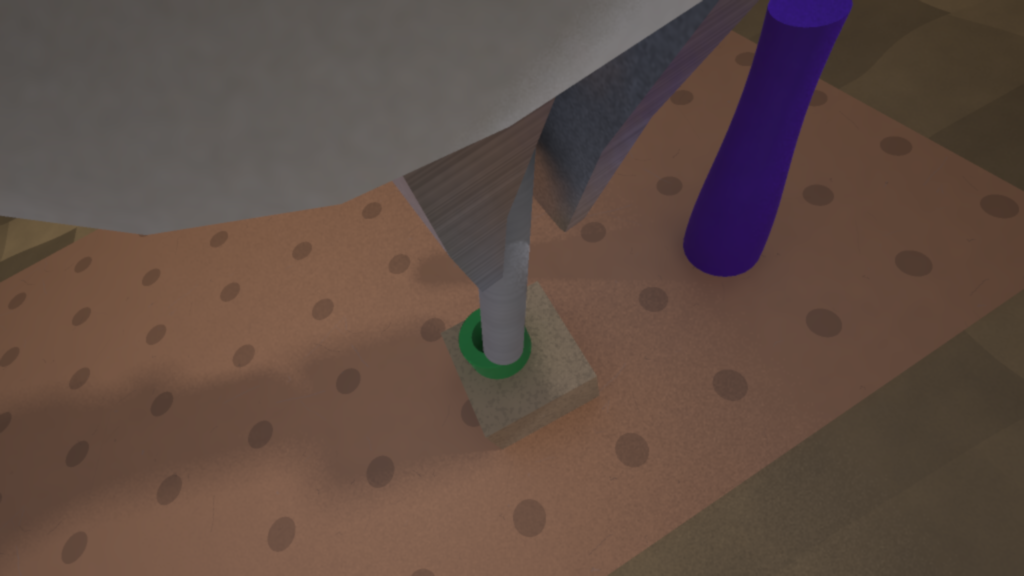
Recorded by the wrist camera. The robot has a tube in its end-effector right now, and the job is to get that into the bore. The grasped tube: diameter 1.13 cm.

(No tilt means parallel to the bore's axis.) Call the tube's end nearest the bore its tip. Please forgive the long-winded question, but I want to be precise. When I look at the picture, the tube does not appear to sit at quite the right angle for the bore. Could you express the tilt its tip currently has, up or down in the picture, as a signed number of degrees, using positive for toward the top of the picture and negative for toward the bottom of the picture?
-9°
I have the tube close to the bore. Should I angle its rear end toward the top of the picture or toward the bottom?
Bottom
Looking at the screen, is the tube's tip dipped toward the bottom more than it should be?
Yes
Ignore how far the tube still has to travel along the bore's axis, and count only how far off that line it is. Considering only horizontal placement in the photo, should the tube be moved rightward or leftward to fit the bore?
It should be moved leftward.
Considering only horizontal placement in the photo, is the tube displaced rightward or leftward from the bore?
It's displaced rightward.
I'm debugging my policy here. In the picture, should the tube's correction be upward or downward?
Upward
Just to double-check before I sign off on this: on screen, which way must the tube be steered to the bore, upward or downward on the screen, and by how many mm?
Upward, 10 mm
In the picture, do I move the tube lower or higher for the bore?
Move it higher in the picture.
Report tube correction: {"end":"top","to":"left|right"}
{"end":"top","to":"left"}
